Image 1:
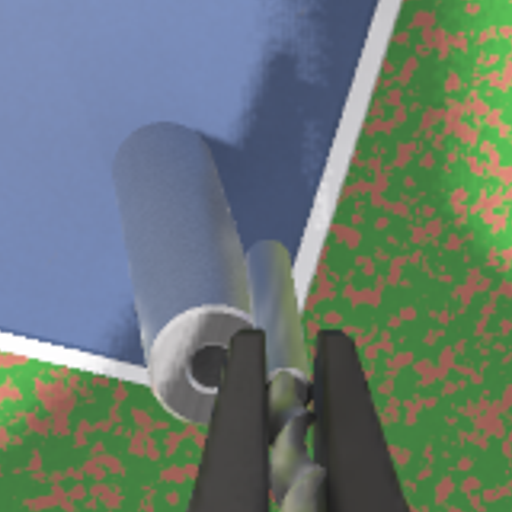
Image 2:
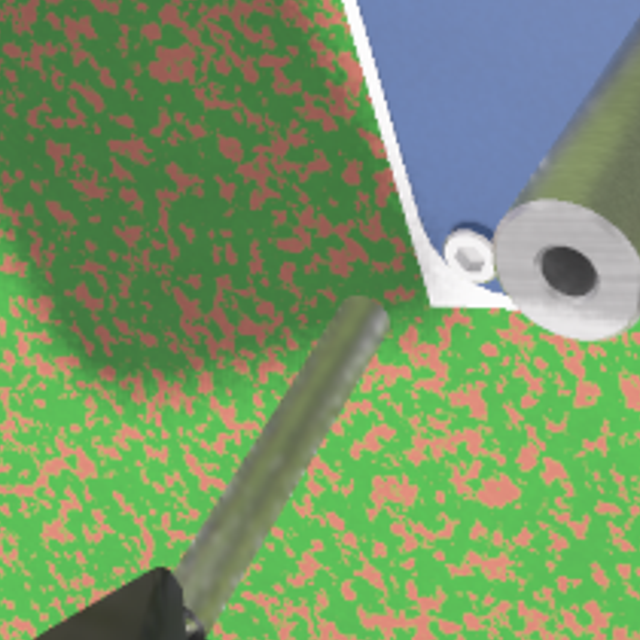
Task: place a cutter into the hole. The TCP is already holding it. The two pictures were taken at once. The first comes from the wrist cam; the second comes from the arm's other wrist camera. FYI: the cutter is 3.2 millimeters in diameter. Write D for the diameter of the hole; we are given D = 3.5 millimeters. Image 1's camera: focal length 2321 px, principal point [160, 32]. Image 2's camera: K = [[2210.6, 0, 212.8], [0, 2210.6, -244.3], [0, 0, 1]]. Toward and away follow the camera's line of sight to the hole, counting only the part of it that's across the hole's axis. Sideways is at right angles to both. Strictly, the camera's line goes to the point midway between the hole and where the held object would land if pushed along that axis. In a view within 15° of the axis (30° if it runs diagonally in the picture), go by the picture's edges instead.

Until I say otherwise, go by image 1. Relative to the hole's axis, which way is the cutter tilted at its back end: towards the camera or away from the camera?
towards
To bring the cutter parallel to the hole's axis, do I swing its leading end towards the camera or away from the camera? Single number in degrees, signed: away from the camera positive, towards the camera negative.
-2
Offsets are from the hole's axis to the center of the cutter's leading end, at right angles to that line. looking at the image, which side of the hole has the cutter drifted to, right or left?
right
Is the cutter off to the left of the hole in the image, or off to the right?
It's off to the right.
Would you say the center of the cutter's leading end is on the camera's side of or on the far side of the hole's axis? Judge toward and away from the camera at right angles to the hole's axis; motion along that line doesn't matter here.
camera's side
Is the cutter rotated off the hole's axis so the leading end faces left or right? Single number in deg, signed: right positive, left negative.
4
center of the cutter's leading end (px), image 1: [267, 259]
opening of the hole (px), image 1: [213, 368]
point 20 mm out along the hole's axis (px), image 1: [242, 484]
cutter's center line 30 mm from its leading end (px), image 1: [290, 423]
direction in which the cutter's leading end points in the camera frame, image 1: [0.00, -0.23, 0.97]
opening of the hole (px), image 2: [566, 274]
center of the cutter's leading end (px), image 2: [367, 313]
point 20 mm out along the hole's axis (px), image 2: [435, 488]
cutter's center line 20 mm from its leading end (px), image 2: [221, 553]
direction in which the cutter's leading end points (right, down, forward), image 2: [0.44, -0.44, 0.78]
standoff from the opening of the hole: 5.2 mm
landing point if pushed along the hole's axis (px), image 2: [401, 265]
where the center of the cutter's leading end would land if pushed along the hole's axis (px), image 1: [259, 235]
